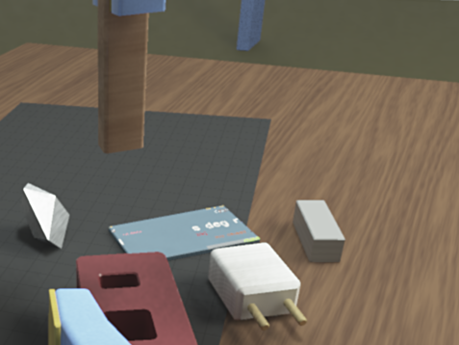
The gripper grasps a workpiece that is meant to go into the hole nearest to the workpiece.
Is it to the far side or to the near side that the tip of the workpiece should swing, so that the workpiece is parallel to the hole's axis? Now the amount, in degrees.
4 degrees to the near side
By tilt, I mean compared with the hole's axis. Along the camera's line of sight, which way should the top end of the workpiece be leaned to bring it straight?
Away from the camera
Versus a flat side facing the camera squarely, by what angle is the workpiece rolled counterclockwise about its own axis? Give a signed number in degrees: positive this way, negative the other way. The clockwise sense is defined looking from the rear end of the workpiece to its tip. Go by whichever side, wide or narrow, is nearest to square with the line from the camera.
18
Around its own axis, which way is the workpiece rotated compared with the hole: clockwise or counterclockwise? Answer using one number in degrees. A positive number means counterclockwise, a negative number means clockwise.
10
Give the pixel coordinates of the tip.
(120,145)
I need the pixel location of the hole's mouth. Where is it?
(118,280)
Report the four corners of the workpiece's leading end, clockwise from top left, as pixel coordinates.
(97,143), (135,137), (144,147), (104,154)
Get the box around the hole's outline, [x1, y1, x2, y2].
[98, 272, 139, 288]
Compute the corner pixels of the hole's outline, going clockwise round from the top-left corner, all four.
(98,274), (136,272), (139,285), (101,288)
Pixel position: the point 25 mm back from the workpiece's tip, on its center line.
(121,89)
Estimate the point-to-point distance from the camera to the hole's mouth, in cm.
31.8 cm
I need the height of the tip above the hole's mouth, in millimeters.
70.3
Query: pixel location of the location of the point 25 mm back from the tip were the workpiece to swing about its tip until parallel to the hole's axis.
(121,88)
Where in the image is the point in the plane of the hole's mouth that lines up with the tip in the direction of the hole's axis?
(119,280)
